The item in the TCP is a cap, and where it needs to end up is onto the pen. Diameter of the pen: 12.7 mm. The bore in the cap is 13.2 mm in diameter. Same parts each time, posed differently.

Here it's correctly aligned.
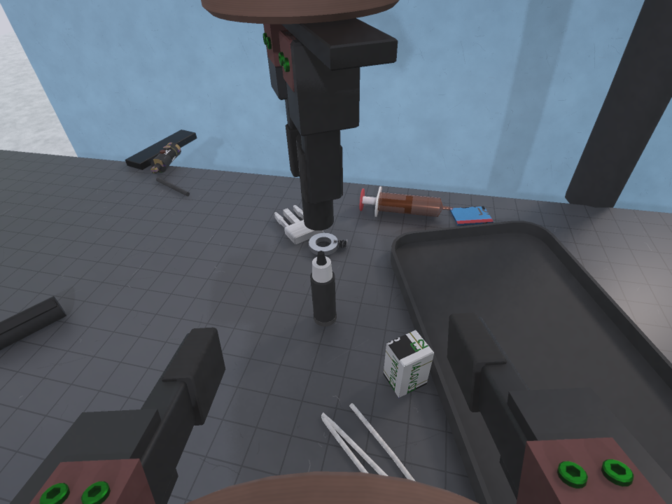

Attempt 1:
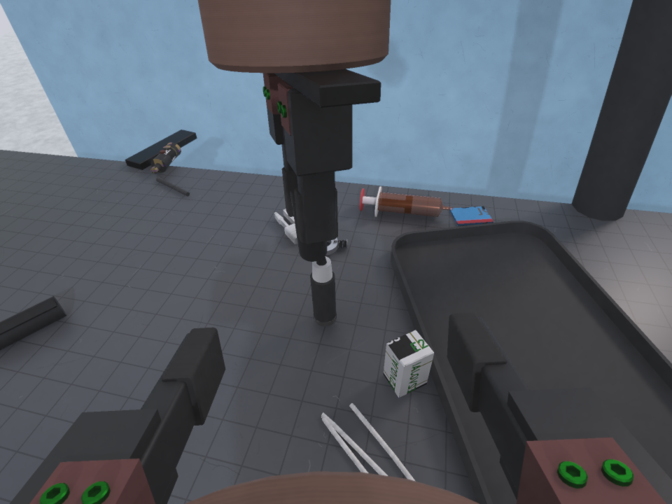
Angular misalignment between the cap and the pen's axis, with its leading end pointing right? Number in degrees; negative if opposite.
0.8
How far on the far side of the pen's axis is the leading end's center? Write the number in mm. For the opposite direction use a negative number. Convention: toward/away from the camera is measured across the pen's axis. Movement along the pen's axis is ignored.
-1.0
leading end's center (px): [313, 251]
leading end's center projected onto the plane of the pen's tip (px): [313, 254]
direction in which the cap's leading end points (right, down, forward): [0.04, 0.64, 0.76]

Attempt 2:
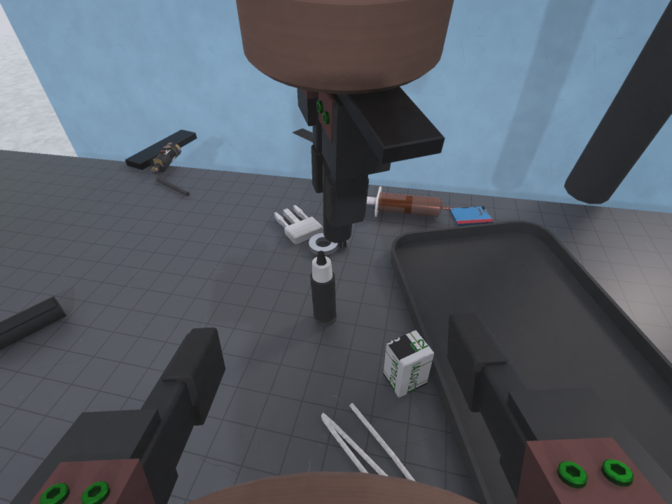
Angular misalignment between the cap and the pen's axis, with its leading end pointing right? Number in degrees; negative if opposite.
-2.1
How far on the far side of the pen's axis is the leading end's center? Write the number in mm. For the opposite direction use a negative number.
5.0
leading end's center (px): [337, 232]
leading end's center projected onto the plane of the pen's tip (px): [337, 246]
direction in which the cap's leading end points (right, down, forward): [-0.01, 0.65, 0.76]

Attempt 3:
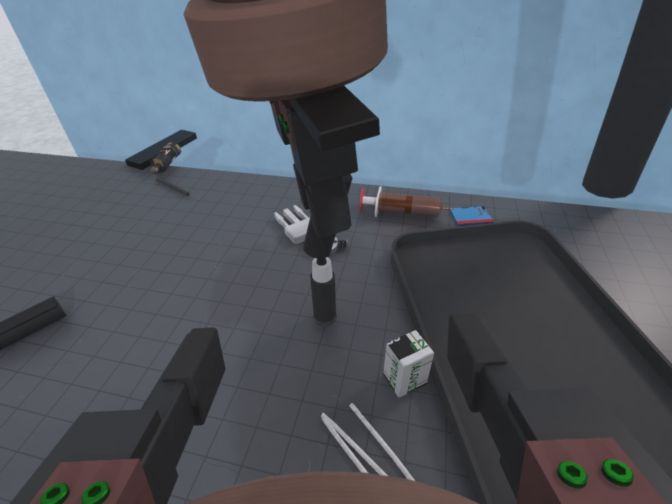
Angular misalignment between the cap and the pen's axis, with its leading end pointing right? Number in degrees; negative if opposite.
-15.7
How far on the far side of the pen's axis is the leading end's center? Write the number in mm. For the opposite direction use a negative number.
-0.6
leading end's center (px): [316, 250]
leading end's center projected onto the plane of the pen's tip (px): [316, 253]
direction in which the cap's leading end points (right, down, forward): [-0.23, 0.79, 0.57]

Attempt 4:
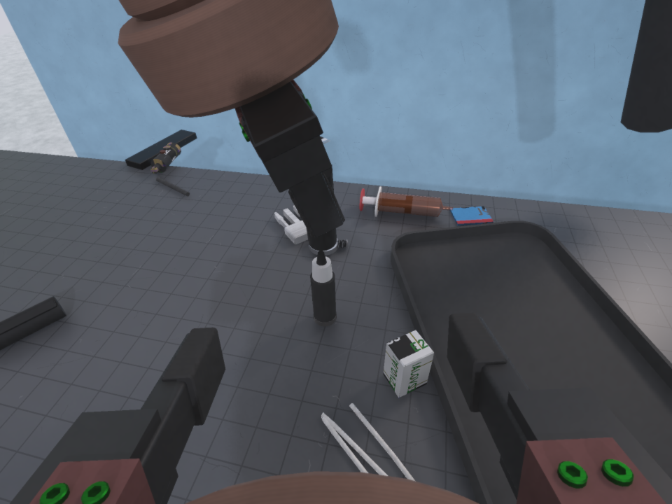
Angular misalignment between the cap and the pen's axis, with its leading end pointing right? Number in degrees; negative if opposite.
2.0
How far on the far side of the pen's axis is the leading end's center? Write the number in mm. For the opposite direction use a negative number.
0.7
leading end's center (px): [322, 240]
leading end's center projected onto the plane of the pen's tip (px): [323, 251]
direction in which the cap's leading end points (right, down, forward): [0.06, 0.66, 0.75]

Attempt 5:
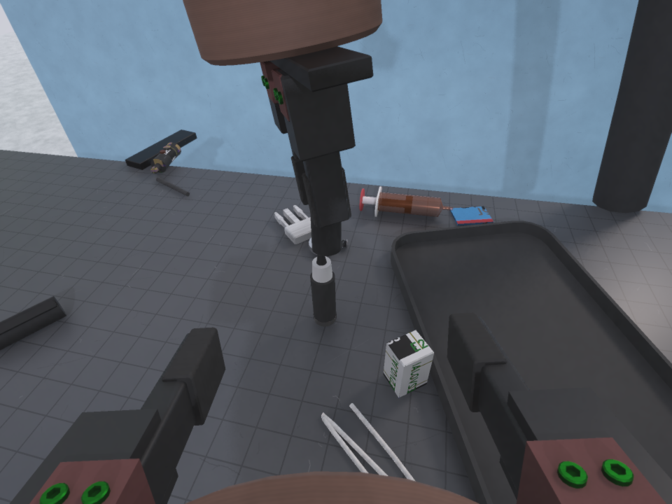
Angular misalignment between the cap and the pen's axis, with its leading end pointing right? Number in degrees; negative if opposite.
-1.4
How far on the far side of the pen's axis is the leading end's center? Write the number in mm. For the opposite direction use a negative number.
-7.9
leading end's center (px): [326, 248]
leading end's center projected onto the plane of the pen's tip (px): [327, 261]
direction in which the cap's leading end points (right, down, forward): [0.02, 0.85, 0.53]

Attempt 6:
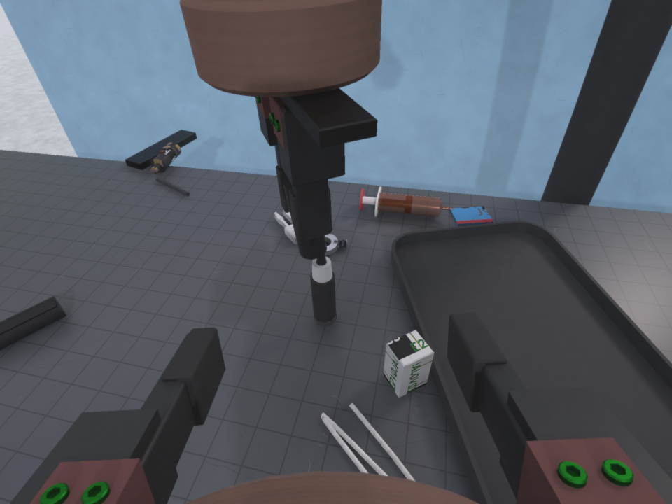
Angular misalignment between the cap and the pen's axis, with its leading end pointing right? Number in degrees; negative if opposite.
4.9
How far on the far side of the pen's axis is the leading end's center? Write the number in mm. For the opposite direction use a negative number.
1.9
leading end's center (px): [313, 249]
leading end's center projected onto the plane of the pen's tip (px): [313, 251]
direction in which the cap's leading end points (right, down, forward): [0.11, 0.71, 0.69]

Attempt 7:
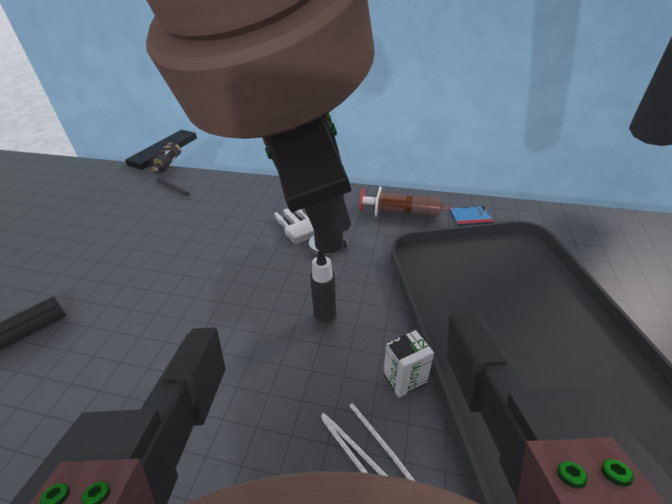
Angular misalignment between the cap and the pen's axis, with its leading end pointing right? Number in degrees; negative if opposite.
-0.4
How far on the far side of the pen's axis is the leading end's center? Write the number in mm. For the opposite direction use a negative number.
0.3
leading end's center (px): [328, 244]
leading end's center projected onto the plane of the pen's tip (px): [329, 251]
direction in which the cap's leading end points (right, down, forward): [0.02, 0.72, 0.69]
